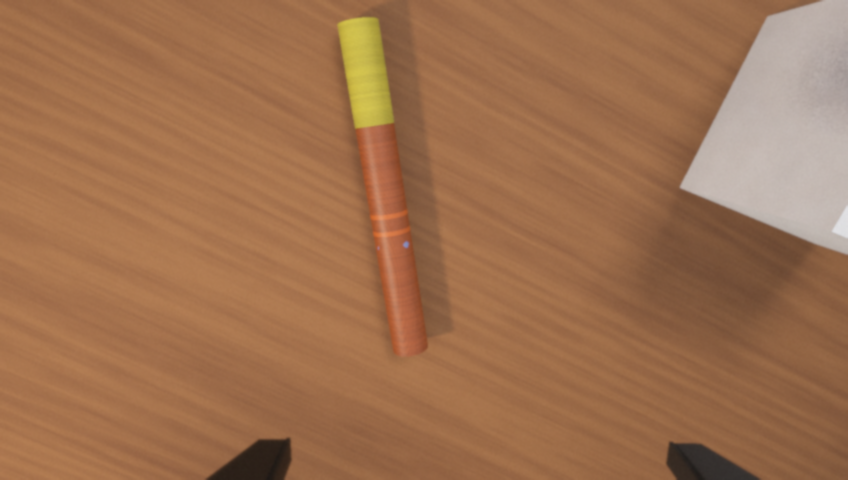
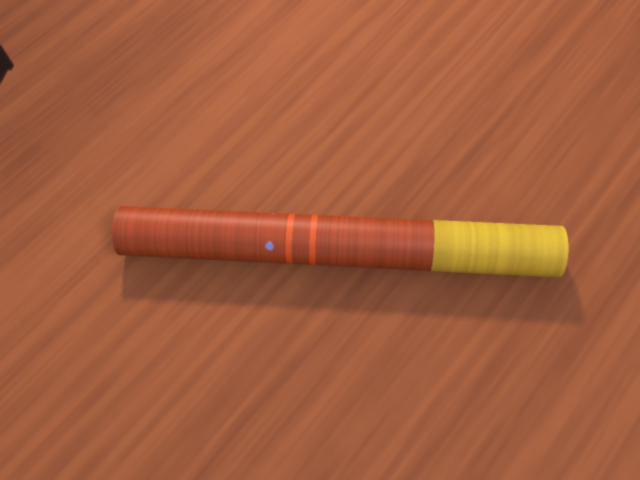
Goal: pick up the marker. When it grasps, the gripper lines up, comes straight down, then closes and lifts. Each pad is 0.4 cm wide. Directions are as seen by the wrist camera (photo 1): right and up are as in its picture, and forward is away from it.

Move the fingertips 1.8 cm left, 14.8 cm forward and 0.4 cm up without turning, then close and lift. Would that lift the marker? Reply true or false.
true

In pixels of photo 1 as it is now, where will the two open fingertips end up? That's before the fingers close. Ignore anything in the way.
[334, 308] and [474, 310]
